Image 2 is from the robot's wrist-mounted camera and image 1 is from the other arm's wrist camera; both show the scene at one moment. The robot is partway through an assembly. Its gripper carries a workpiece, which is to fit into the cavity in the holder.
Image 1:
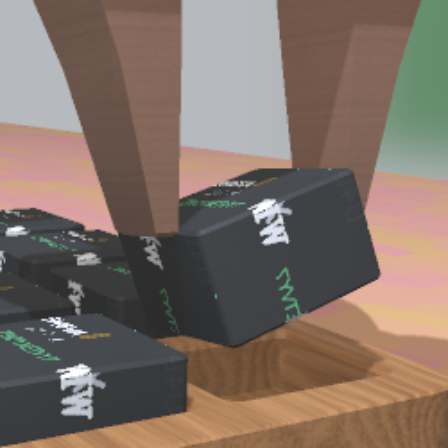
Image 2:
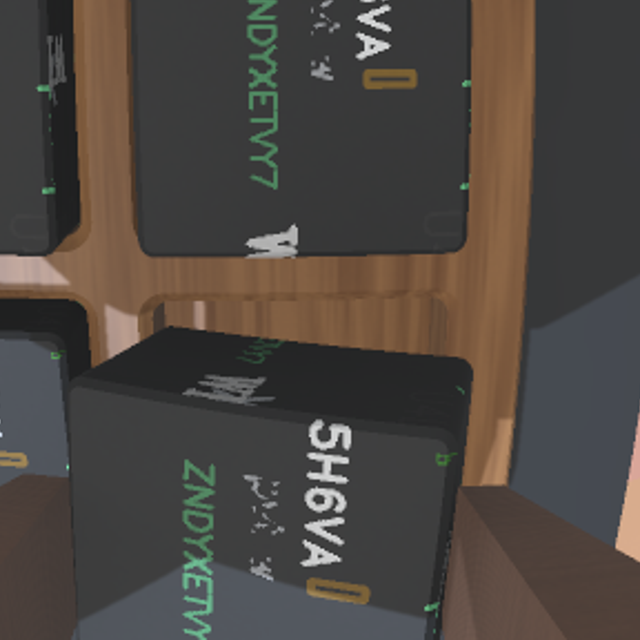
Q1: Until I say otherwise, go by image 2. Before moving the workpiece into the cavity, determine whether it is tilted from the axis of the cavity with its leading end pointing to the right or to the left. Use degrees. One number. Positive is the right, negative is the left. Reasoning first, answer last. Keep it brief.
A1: Leading end at (303,488)
20 mm back along its center line: (252,566)
If it were straight, that would be at (309,590)
The difference has a component of 55.8 px to the left
At about 10.01 px/mm, that's 55.8 / 10.01 = 5.6 mm
Its tail end leans asin(5.6 / 20) = 16° that way, so its leading end points to the right
=> 16
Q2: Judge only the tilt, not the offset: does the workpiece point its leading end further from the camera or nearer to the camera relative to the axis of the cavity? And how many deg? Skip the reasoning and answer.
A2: Further, 8°
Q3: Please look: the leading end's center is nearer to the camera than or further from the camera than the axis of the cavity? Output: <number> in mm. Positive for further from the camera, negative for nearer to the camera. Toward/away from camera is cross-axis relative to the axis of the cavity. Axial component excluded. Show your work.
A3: Image 2: leading end at (303,488), cavity at (301,438)
Image 1: leading end at (262,303), cavity at (261,361)
Let g be the gap along the axis, d the offset away from image 2's camera, and s the offset to the right in image 2
s ≈ -0.1 mm
In image 2 it looks 6.2 mm out along the axis: 0.48 g + 0.87 d = 6.2
In image 1 it looks 12.2 mm out along the axis: 0.96 g - 0.22 d + 0.17 s = 12.2
Solving: g = 12.7 mm, d = 0.1 mm
=> 0.1
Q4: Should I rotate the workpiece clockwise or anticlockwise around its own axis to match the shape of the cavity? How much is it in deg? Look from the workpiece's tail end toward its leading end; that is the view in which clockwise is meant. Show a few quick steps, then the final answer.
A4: Across its leading end, its midline runs from (165,464) to (452,506)
Matched to the cavity, that would run from (165,468) to (452,502)
So it's rolled about 2° clockwise
=> Anticlockwise, 2°
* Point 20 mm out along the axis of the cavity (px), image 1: (264,268)
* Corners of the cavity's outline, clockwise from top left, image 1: (136,351), (283,330), (389,371), (233,400)
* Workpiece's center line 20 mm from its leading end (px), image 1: (236,213)
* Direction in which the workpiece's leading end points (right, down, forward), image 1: [0.26, 0.93, 0.25]
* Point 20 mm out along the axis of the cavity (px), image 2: (306,520)
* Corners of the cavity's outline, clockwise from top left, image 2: (149,305), (451,300), (433,545), (166,550)
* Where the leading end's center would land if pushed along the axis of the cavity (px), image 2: (300,438)
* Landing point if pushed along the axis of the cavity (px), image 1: (260,361)
